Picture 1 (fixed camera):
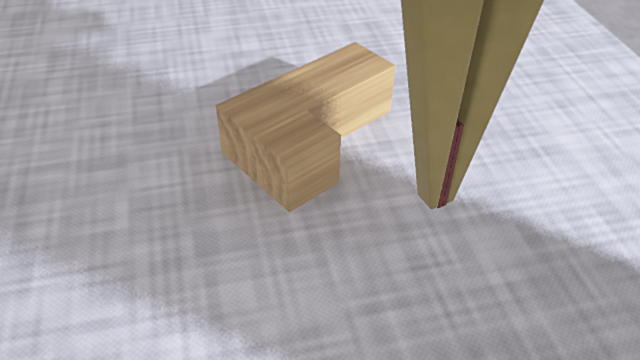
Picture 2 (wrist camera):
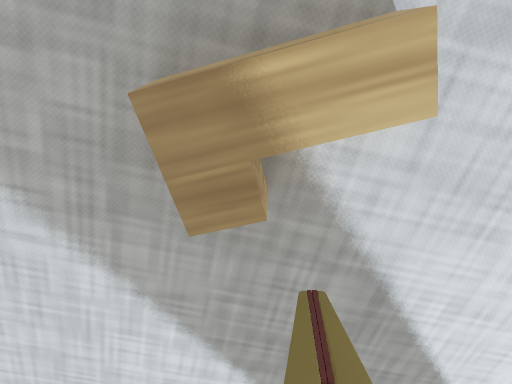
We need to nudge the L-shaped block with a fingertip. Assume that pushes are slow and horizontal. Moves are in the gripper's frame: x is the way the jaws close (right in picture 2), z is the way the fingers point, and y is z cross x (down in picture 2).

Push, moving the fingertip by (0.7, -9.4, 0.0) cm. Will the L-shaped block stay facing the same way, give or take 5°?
No.

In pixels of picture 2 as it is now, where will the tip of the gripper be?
(362, 4)

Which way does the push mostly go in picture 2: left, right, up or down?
up

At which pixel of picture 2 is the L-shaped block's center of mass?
(267, 116)

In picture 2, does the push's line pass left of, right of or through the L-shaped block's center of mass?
Right of it
